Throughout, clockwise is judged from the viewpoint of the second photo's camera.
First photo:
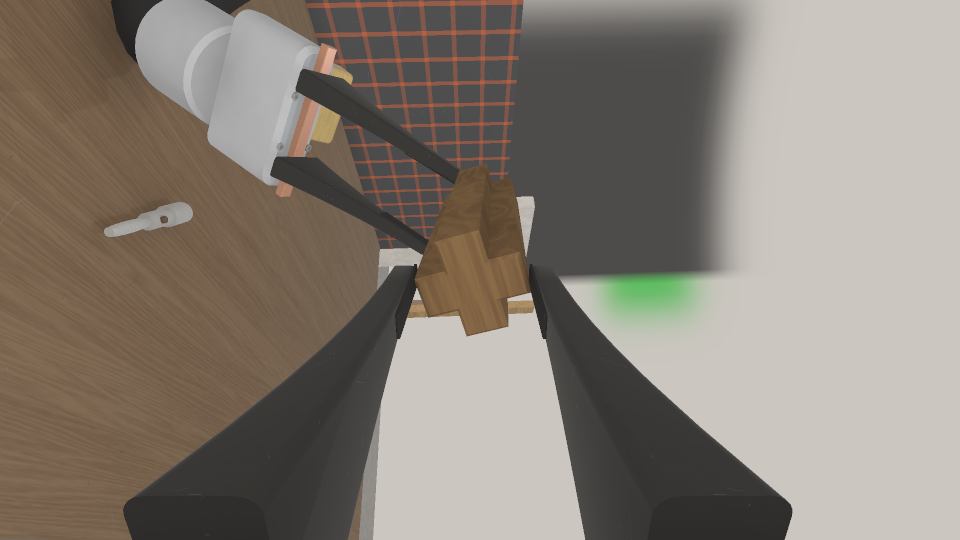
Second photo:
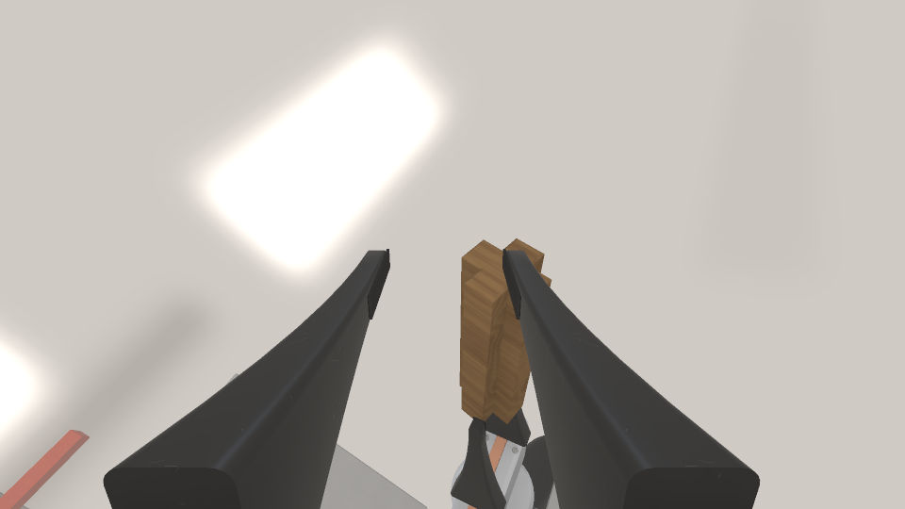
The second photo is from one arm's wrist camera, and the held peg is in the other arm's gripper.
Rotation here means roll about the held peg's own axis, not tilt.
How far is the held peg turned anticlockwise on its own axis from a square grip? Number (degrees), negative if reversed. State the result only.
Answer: -16
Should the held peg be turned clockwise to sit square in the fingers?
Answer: no
